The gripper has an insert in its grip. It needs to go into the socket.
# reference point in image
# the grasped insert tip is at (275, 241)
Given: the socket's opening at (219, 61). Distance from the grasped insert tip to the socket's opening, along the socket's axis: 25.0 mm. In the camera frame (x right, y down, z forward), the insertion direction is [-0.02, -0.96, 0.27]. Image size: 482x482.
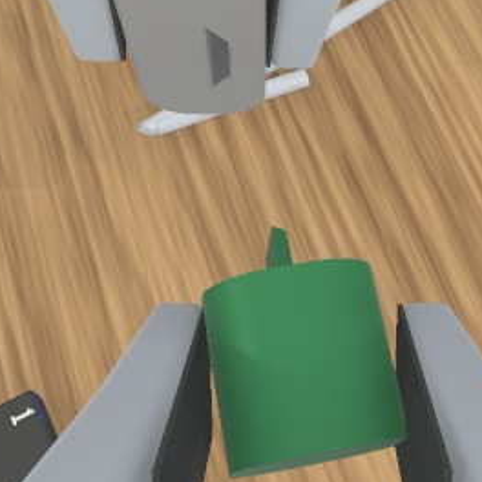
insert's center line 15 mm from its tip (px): (298, 358)
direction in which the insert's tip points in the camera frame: [-0.20, -0.95, 0.26]
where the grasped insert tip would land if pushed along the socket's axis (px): (274, 61)
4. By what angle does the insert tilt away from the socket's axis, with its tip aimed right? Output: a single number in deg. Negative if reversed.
-10
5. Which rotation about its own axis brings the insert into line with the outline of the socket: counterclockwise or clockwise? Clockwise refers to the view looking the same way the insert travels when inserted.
counterclockwise
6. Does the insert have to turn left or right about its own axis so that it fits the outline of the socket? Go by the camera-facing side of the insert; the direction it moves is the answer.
left
